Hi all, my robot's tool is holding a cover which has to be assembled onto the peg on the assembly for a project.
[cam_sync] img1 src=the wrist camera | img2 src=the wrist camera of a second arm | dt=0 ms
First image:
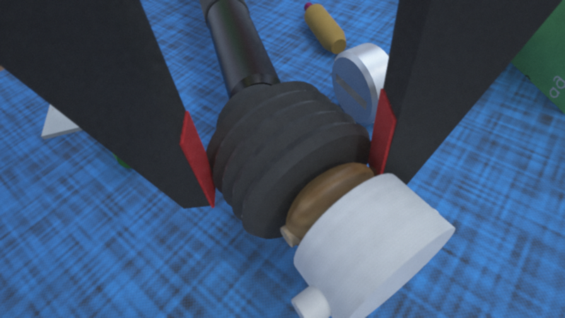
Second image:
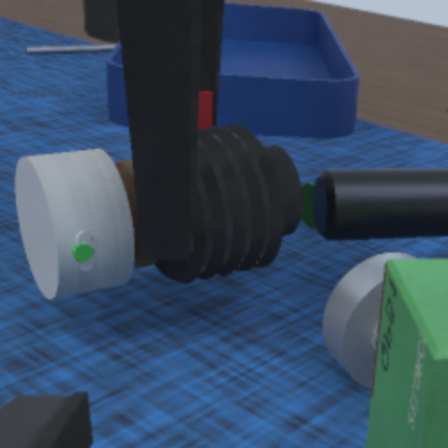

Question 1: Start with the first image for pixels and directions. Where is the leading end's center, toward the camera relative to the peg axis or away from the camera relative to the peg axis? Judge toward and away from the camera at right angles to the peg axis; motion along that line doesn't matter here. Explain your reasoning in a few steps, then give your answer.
The first image: leading end at [250, 117], peg at [258, 100]
The second image: leading end at [280, 190], peg at [319, 205]
Let g be the gap along the axis, d the offset away from the first image's camera, and s the offset to the right in the first image
s ≈ -4.4 mm
In the first image it looks 4.1 mm out along the axis: 0.66 g + 0.75 d + 0.02 s = 4.1
In the second image it looks 10.4 mm out along the axis: 0.97 g + 0.07 d - 0.24 s = 10.4
Solving: g = 9.9 mm, d = -3.1 mm
So: toward

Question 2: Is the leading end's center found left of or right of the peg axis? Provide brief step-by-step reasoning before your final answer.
Leading end at [250, 117], peg at [258, 100]
Gap along the axis ≈ 9.8 mm
Pushed straight on, it lands at [243, 98]
Its miss has a component of 13.0 px left
Scale that way ≈ 2.94 px/mm
Offset = 13.0 / 2.94 = 4.4 mm
So: left

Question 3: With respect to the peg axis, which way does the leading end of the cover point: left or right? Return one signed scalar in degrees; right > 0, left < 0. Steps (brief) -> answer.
Leading end at [250, 117]
50 mm back along its center line: [359, 236]
If it were straight, that would be at [299, 265]
The difference has a component of 67.3 px right
At about 4.35 px/mm, that's 67.3 / 4.35 = 15.5 mm
Its back end leans asin(15.5 / 50) = 18° that way, so its leading end points left
So: -18
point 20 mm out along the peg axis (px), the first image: [273, 142]
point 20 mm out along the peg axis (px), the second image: [244, 207]
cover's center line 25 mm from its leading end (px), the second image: [192, 204]
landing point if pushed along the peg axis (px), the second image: [315, 190]
